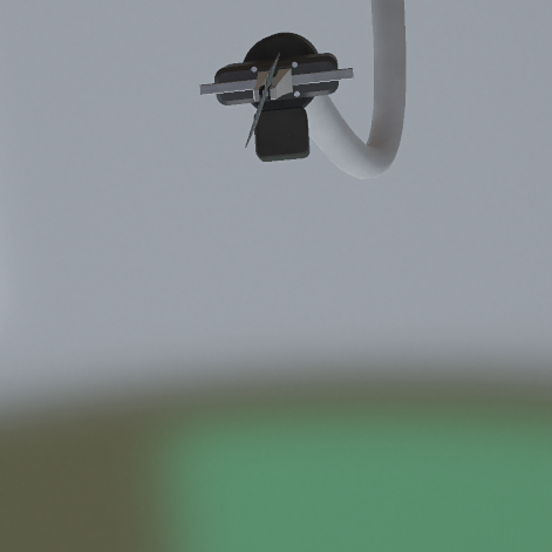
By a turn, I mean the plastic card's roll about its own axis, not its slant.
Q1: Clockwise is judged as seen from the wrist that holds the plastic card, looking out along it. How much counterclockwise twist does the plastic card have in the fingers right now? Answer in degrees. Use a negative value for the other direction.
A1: 24

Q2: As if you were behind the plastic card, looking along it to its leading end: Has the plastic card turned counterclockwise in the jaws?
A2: yes

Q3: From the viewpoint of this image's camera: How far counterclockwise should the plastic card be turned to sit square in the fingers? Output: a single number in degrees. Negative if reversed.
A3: 24

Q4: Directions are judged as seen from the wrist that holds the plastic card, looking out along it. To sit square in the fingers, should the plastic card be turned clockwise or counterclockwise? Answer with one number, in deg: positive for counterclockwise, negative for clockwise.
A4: -24
